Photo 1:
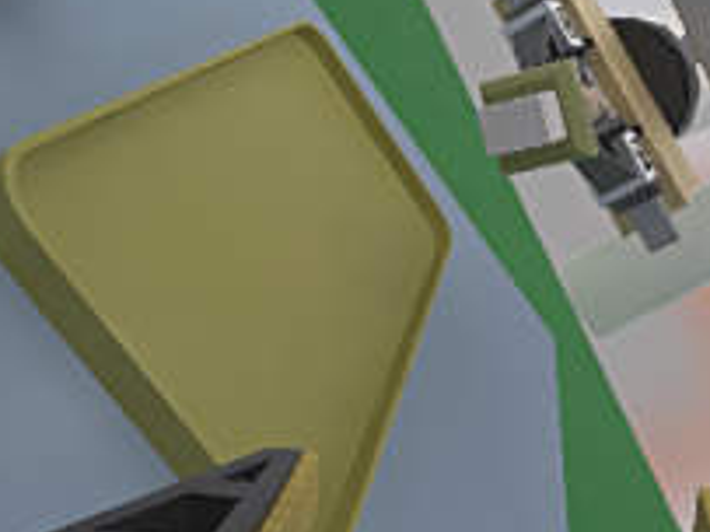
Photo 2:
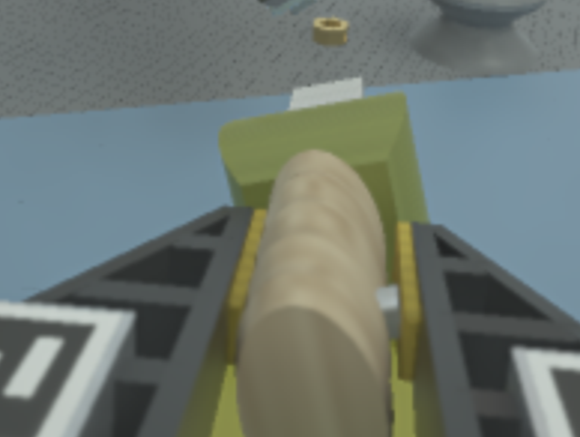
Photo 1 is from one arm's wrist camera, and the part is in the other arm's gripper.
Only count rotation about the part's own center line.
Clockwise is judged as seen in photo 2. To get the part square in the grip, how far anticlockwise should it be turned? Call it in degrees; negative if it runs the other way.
-15.7
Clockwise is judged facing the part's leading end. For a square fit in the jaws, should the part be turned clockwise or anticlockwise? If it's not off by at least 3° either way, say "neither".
Anticlockwise
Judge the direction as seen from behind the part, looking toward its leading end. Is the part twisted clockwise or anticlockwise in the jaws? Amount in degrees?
Anticlockwise, 15.7°
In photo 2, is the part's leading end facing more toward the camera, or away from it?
Away
